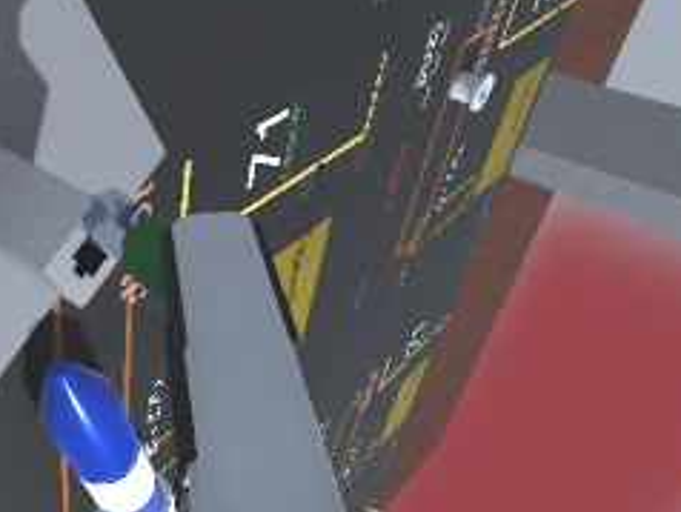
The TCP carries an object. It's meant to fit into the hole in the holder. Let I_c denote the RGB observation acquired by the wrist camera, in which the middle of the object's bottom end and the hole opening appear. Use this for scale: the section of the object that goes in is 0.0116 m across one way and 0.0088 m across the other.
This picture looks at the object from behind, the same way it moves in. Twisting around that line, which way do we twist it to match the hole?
Counterclockwise.
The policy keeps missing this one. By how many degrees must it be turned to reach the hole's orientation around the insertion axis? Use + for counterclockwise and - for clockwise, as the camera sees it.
33°
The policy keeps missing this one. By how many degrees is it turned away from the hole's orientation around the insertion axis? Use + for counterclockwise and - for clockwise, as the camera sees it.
-33°
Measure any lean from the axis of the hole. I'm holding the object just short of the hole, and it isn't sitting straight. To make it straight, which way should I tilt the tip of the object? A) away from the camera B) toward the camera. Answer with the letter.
B
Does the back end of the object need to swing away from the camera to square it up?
Yes
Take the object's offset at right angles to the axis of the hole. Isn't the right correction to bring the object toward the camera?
No
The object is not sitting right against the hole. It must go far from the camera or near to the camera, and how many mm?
Far from the camera, by 7 mm.
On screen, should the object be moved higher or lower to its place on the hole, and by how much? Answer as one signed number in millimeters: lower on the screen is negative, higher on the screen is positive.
-10 mm
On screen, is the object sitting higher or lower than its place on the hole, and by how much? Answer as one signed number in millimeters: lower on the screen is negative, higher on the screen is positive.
+10 mm
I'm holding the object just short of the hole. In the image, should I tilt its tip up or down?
Down
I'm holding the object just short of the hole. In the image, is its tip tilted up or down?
Up
